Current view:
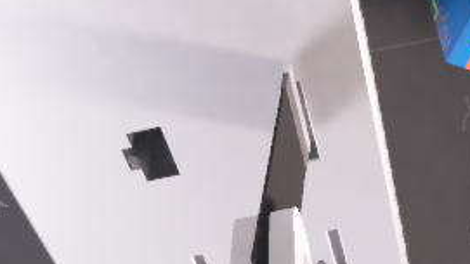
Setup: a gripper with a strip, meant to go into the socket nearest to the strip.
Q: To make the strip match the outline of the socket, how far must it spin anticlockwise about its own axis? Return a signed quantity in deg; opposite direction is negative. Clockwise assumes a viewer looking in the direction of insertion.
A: 0

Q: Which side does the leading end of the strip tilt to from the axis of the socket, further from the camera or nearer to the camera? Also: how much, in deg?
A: Further, 6 deg

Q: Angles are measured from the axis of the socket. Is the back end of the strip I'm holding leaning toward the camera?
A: Yes.

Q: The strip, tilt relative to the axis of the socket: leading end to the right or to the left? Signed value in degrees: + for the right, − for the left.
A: 5

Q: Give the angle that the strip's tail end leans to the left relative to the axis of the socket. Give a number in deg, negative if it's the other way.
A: 5

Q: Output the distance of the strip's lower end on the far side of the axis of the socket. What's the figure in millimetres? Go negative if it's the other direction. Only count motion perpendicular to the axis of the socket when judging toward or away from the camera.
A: -5

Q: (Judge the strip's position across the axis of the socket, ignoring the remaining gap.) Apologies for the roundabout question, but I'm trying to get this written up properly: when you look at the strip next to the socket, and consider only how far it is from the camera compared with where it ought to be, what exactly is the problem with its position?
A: It's too close to the camera

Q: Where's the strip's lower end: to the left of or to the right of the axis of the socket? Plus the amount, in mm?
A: Left, 1 mm

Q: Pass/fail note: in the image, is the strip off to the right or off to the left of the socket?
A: Off to the left

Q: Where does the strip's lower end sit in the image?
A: [297, 104]

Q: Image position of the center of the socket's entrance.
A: [303, 122]

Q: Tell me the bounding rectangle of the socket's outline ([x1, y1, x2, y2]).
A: [286, 81, 319, 161]

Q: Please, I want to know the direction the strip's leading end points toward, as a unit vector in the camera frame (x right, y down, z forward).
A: [0.09, -0.65, 0.76]

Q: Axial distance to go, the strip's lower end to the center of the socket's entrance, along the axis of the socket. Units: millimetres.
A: 1 mm

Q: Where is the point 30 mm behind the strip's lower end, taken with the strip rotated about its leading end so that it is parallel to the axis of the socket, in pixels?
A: [303, 209]

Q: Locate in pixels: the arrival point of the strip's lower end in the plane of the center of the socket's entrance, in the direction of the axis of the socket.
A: [297, 100]

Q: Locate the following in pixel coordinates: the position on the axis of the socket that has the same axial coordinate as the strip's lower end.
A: [304, 126]
